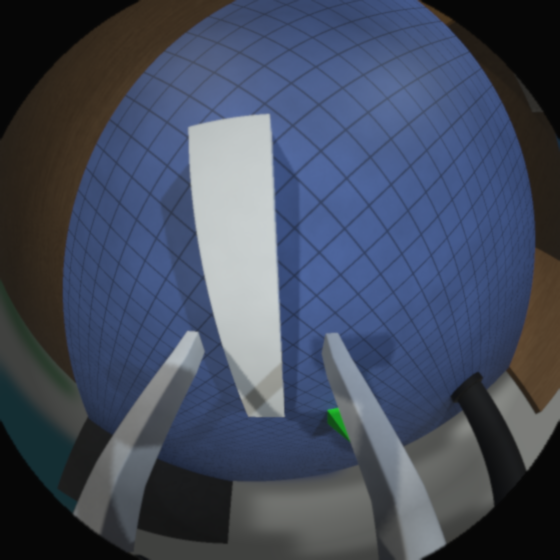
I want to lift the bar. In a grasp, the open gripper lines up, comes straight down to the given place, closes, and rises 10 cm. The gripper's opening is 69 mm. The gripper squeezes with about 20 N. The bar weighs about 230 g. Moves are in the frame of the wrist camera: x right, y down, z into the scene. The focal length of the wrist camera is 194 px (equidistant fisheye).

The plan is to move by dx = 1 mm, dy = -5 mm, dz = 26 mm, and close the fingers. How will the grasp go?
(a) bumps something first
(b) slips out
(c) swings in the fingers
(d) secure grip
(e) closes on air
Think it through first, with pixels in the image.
Open fingertips: [217, 324] and [317, 325]
Their height above the table: 15 mm
Way in: clear.
The fingers overlap it by 16 mm from their tips.
Width at the pads: 37 mm
Once gripped, the pads press on it head-on.
Weight: about 230 g
Center of mass: [252, 321], 4 mm horizontally from the middle of where it's gripped
The pads can hold that.
Answer: d
